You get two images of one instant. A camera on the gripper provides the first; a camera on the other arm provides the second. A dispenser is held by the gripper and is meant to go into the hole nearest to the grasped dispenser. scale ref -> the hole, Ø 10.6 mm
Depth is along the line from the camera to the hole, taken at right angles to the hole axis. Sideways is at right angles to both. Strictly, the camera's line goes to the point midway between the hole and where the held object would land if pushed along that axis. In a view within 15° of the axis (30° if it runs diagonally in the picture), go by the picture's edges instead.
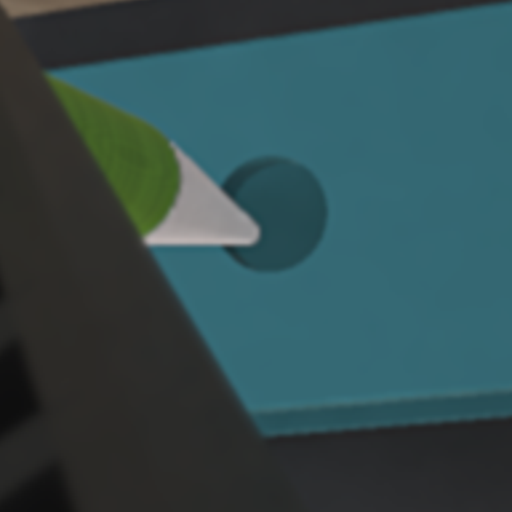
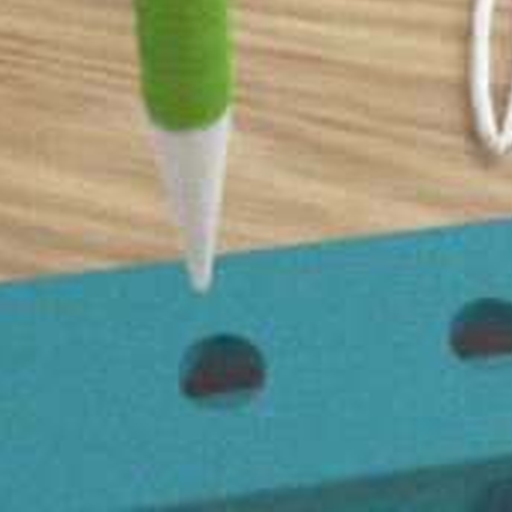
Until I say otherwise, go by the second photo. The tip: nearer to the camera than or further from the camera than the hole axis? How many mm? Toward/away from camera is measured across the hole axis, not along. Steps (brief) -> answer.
The second photo: tip at x=200, y=283, hole at x=221, y=371
The first photo: tip at x=248, y=232, hole at x=269, y=213
Let g be the gap along the axis, d the offset away from the second photo's camera, and s the offset to the right in the second photo
s ≈ -1.8 mm
In the second photo it looks 10.0 mm out along the axis: 0.54 g + 0.84 d + 0.01 s = 10.0
In the first photo it looks 1.0 mm out along the axis: 0.3 g - 0.44 d + 0.85 s = 1.0
Solving: g = 13.3 mm, d = 3.3 mm
Answer: Further, 3.3 mm
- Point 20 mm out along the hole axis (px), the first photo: x=203, y=184
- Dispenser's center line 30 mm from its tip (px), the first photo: x=132, y=185
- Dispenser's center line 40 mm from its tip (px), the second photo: x=184, y=52
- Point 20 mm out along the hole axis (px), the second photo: x=215, y=272
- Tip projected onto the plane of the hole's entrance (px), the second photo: x=205, y=348
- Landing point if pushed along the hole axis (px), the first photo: x=291, y=250
